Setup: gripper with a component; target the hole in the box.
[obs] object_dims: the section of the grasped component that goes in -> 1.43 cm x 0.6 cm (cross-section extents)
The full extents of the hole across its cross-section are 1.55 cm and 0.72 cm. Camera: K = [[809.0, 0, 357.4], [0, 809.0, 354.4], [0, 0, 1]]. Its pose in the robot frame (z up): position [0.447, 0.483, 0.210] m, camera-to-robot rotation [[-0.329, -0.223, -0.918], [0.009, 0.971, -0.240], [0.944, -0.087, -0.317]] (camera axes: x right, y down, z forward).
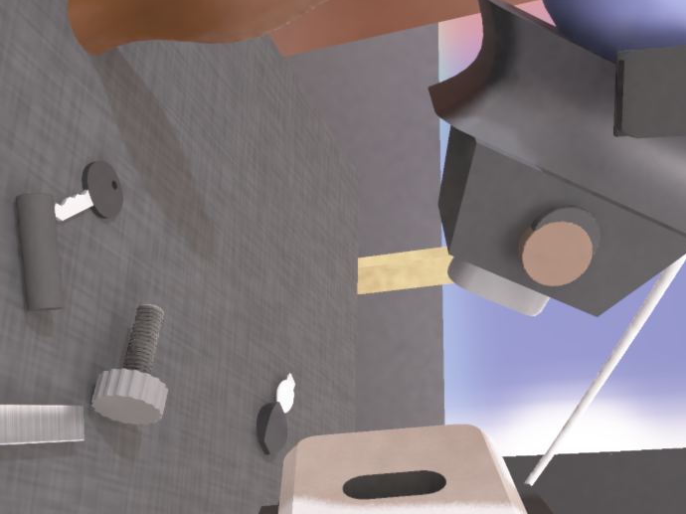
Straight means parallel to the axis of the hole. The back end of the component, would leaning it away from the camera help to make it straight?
Yes

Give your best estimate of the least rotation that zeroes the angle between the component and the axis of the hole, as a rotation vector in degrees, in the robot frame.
[24, 16, -1]

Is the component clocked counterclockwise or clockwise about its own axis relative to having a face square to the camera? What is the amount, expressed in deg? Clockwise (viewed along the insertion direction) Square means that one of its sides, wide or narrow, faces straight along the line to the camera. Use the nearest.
counterclockwise, 19°

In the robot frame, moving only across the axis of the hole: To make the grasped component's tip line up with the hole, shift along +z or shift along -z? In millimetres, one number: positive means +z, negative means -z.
-14.3

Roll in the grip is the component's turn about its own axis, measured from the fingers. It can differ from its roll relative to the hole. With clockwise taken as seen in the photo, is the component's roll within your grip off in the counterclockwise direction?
Yes

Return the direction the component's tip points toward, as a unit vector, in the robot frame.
[-0.46, 0.66, -0.59]

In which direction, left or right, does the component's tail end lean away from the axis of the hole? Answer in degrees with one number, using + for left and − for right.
-28

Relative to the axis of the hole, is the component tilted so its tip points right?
no

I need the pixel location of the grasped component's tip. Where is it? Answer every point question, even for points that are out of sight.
(492, 293)

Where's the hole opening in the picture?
(394, 484)

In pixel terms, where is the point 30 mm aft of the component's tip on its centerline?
(613, 83)

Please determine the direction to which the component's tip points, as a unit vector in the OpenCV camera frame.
[-0.40, 0.79, 0.46]

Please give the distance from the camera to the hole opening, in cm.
12.2 cm

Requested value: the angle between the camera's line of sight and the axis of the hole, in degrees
60°

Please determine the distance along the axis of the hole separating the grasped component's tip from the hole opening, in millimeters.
28.4 mm

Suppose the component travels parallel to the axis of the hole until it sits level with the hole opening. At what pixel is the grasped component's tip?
(495, 478)
